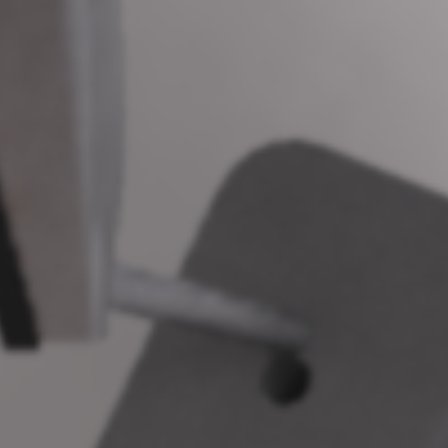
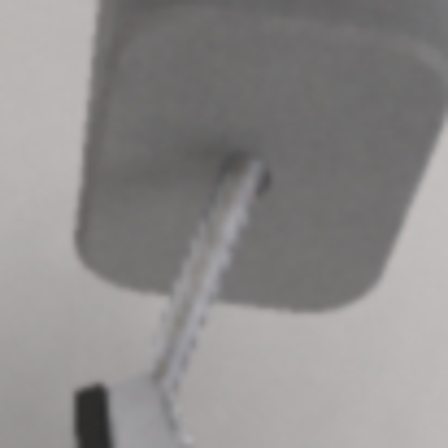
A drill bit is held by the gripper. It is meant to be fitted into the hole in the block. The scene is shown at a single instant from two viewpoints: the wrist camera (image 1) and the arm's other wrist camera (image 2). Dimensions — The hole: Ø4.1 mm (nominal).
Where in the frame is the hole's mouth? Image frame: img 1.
(285, 379)
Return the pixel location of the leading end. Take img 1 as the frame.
(297, 335)
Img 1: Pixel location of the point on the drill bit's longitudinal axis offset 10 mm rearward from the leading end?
(209, 311)
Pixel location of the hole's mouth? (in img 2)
(245, 181)
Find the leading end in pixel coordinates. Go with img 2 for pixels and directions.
(247, 160)
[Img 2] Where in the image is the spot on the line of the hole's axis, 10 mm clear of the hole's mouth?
(240, 281)
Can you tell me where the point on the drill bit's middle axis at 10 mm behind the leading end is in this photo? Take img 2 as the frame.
(204, 268)
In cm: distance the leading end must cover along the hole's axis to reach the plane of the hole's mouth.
0.06 cm
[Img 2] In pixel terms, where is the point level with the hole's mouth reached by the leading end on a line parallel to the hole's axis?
(248, 153)
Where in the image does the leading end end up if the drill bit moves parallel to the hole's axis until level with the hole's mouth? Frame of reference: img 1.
(300, 337)
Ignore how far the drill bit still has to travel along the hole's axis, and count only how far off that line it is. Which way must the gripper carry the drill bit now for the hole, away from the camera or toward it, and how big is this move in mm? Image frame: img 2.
Away from the camera, 3.5 mm.
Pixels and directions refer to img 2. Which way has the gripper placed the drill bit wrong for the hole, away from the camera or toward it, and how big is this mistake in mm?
Toward the camera, 3.5 mm.
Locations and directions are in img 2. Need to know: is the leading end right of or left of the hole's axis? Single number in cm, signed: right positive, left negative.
0.01
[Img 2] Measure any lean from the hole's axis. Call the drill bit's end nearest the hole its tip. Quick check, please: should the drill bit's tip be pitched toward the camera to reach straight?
No
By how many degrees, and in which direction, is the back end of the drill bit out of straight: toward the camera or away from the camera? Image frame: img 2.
13°, away from the camera
